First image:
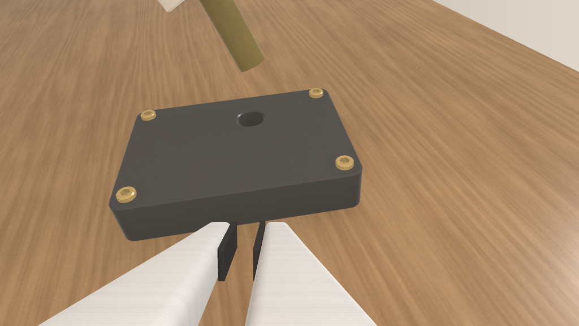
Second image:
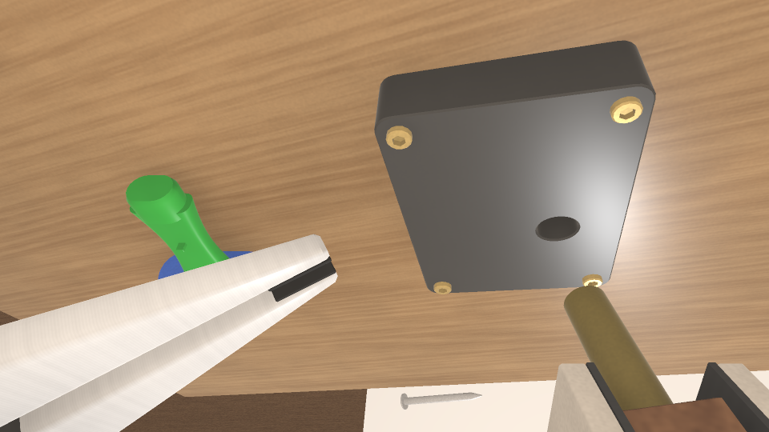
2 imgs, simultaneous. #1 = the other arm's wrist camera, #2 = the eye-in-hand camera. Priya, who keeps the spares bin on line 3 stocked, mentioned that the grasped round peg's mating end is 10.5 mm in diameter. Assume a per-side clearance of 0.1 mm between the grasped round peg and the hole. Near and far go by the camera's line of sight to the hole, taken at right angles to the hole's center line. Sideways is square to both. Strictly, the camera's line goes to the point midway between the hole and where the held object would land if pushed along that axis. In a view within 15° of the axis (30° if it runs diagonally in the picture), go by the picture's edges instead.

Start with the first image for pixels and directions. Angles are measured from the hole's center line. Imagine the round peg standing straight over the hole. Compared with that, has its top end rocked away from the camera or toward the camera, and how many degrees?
Away from the camera, 10 degrees.

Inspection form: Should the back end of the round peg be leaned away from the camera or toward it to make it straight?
The back end should be leaned 10° toward the camera.

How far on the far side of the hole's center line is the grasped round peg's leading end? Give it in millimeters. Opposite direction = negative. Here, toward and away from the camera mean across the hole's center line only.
4.0

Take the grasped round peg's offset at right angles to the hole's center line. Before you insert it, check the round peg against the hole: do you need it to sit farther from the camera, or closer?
Closer

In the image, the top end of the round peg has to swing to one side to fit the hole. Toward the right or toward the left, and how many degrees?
Toward the right, 21°
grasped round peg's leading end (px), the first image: [252, 64]
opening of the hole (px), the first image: [250, 118]
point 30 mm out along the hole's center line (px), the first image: [239, 43]
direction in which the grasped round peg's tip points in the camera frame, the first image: [0.45, 0.75, 0.49]
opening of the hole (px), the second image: [557, 229]
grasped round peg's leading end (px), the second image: [584, 302]
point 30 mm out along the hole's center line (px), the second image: [575, 332]
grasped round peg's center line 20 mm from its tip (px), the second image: [618, 362]
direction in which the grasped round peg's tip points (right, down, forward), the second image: [0.00, -0.50, 0.87]
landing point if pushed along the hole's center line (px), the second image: [572, 235]
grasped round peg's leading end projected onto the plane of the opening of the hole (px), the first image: [259, 111]

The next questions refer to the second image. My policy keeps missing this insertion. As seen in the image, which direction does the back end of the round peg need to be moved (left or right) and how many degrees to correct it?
Left, 12 degrees

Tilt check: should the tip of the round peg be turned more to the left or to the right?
right
